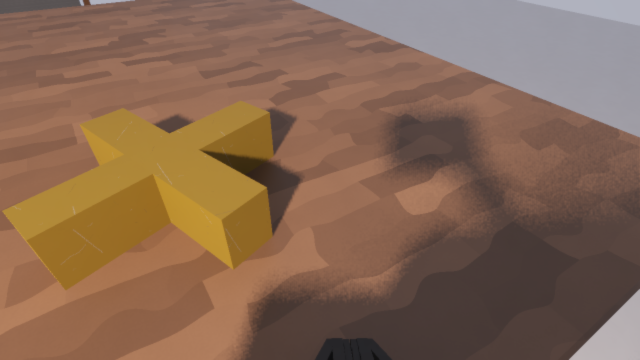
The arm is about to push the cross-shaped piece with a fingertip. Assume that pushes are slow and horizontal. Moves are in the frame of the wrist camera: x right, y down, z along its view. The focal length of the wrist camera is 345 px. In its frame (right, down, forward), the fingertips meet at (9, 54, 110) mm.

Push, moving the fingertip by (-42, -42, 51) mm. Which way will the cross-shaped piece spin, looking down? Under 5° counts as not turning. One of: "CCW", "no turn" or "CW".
CCW
